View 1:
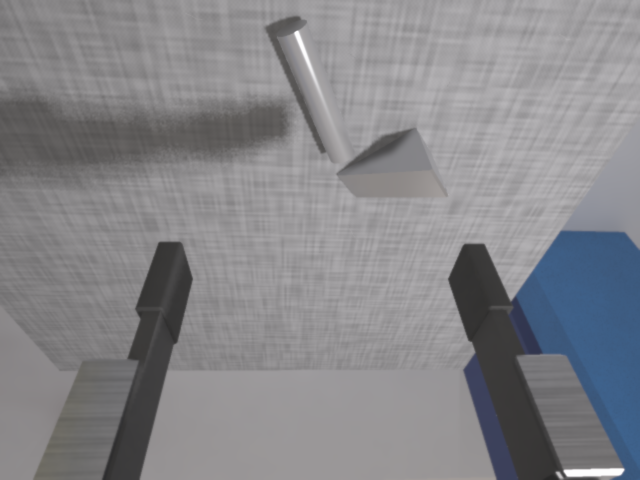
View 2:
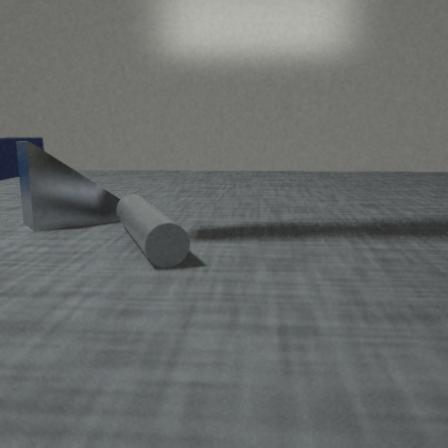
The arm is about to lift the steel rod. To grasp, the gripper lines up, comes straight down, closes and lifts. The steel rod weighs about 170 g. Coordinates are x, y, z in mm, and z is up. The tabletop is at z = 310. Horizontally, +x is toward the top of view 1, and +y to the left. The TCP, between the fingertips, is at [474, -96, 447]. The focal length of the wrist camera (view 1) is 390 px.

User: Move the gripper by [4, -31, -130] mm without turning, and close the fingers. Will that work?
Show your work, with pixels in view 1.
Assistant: Open fingertips: [279, 96] and [447, 100]
Their height above the table: 7 mm
Way in: clear.
The fingers overlap it by 11 mm from their tips.
Width at the pads: 20 mm
Once gripped, the pads press on it head-on.
Weight: about 170 g
Center of mass: [319, 99], 0 mm horizontally from the middle of where it's gripped
The pads can hold that.
Answer: Yes

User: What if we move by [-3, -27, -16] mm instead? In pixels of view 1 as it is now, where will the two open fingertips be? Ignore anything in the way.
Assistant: [261, 235] and [503, 237]

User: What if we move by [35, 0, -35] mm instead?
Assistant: [184, 132] and [452, 137]

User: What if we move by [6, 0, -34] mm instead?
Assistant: [200, 194] and [437, 197]

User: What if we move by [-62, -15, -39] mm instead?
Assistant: [254, 281] and [434, 281]
